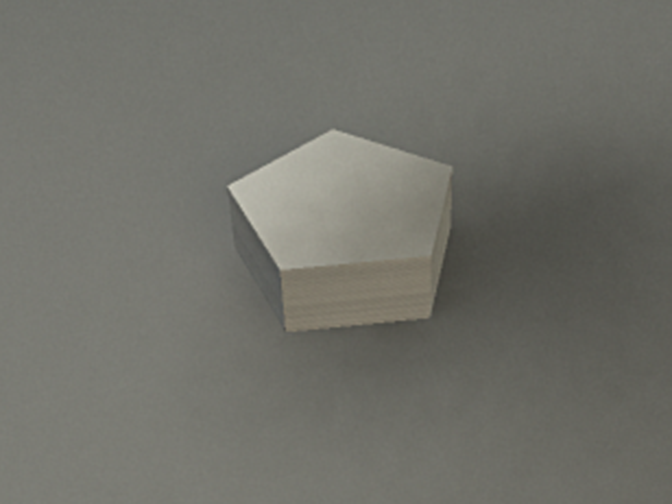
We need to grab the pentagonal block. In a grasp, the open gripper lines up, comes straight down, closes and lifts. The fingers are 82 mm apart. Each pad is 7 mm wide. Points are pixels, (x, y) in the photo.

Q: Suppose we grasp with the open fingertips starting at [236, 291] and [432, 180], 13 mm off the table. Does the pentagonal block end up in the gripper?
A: Yes
